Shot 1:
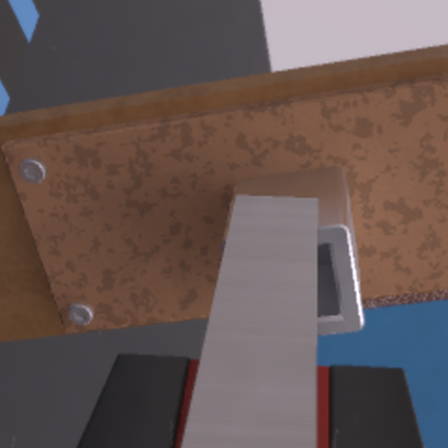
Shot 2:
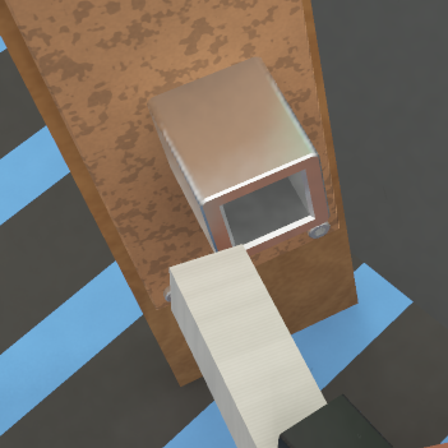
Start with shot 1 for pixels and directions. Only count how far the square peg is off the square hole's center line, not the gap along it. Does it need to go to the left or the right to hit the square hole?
right
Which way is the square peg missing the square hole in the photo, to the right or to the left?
It's missing it to the left.
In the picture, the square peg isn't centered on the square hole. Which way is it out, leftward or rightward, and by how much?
Leftward, 3.7 mm
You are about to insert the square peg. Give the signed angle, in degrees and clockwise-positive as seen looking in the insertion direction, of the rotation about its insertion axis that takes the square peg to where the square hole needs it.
-11°
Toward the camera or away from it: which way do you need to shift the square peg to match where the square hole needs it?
Away
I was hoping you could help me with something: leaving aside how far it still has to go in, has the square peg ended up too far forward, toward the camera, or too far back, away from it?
forward
